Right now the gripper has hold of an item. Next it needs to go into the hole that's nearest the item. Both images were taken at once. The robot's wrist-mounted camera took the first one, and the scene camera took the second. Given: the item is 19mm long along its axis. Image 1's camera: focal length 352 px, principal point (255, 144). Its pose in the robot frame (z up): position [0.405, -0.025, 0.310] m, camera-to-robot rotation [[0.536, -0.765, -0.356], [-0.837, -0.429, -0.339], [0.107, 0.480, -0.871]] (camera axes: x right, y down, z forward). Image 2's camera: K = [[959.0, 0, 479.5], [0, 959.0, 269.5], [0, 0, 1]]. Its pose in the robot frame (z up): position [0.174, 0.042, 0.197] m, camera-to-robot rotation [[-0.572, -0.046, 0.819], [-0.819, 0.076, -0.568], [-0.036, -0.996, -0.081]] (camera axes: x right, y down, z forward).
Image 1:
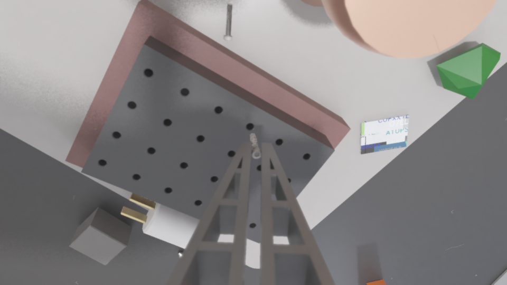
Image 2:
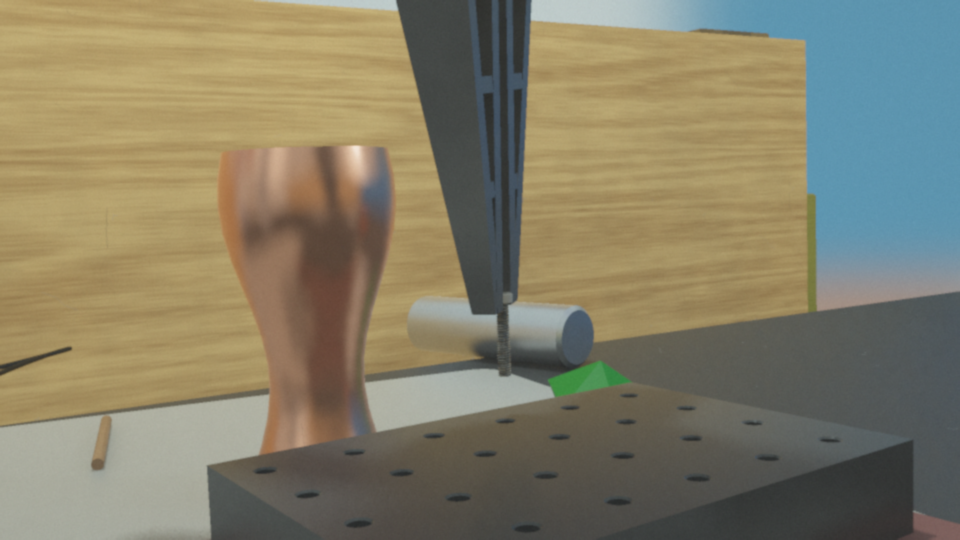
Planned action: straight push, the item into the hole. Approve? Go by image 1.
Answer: Yes. It's lined up and straight, so slide it straight in.
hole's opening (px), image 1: (250, 126)
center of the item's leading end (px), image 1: (252, 135)
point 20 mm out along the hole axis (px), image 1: (254, 145)
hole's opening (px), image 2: (505, 420)
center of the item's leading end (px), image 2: (504, 375)
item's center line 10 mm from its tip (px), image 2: (503, 331)
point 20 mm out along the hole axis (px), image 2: (502, 332)
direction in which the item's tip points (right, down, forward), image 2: [0.04, 1.00, 0.08]
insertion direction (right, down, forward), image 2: [0.04, 1.00, 0.08]
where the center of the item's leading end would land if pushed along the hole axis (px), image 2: (506, 420)
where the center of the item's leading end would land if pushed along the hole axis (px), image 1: (250, 127)
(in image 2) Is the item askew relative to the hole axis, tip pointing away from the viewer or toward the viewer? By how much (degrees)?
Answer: 0°
